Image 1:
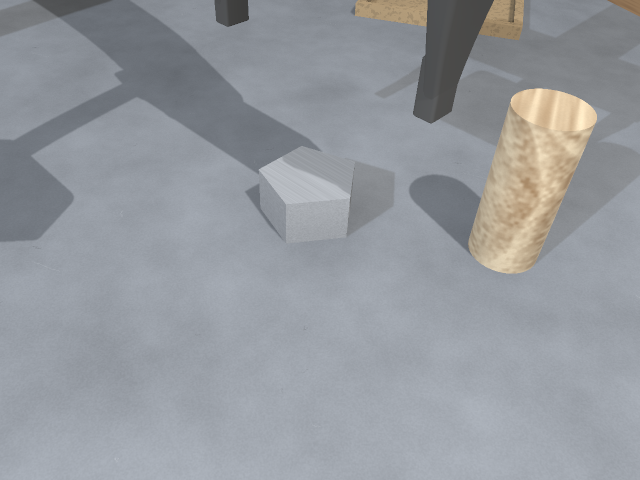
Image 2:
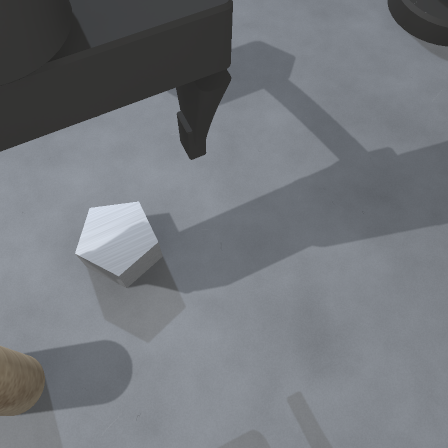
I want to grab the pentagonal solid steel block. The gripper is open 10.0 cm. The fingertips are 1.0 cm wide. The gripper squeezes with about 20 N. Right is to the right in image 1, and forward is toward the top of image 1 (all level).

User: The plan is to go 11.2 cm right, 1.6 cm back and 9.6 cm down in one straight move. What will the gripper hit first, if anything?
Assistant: The cylinder
